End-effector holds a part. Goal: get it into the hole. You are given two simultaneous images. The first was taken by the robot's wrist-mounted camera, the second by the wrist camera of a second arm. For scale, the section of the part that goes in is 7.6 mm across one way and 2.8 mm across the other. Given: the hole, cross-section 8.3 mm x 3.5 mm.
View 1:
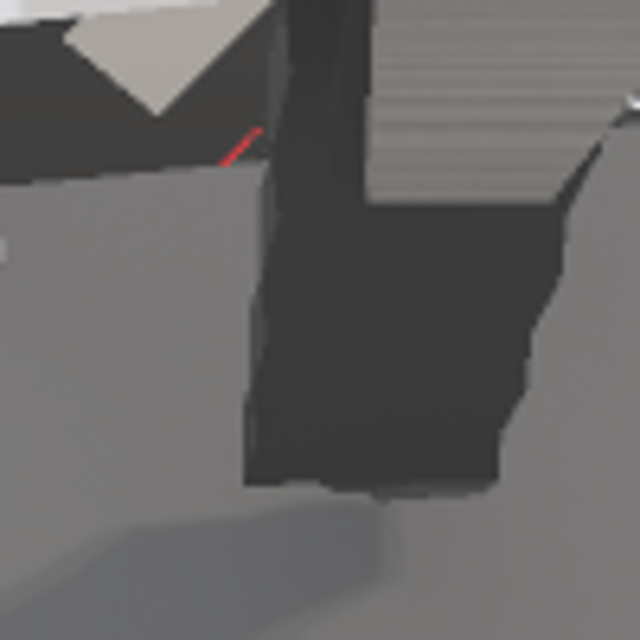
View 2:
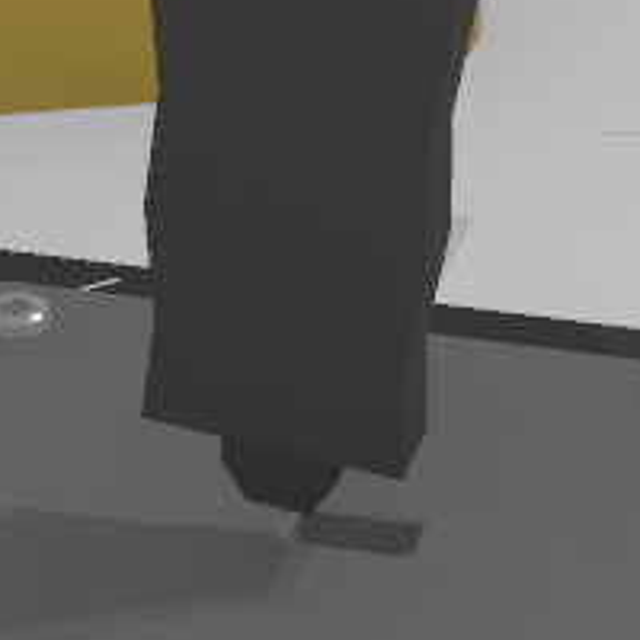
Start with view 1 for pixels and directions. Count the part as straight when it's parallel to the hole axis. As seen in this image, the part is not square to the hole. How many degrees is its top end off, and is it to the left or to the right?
6 degrees, to the right
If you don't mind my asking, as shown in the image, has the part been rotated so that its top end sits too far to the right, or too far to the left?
Its top end sits 6° too far to the right.
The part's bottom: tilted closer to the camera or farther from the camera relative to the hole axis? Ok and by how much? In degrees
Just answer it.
0°
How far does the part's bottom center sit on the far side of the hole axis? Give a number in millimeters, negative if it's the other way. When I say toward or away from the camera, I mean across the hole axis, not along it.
-1.2
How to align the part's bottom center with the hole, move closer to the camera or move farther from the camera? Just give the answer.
Farther
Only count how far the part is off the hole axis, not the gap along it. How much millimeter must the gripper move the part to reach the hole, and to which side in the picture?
4.4 mm to the right
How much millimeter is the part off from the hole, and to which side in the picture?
4.4 mm to the left
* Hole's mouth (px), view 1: (427, 471)
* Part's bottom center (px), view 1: (363, 480)
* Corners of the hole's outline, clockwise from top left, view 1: (365, 452), (487, 442), (490, 490), (368, 500)
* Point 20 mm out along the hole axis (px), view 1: (421, 351)
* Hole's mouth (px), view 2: (354, 529)
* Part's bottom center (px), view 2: (281, 500)
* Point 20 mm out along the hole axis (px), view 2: (343, 267)
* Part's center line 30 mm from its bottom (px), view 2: (309, 83)
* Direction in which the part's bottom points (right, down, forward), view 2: [-0.18, 0.81, 0.56]
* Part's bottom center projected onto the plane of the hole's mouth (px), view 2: (283, 532)
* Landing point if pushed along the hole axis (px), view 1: (364, 494)
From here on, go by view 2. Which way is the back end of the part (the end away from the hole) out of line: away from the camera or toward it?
Toward it
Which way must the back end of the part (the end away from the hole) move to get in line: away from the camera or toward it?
Away from the camera
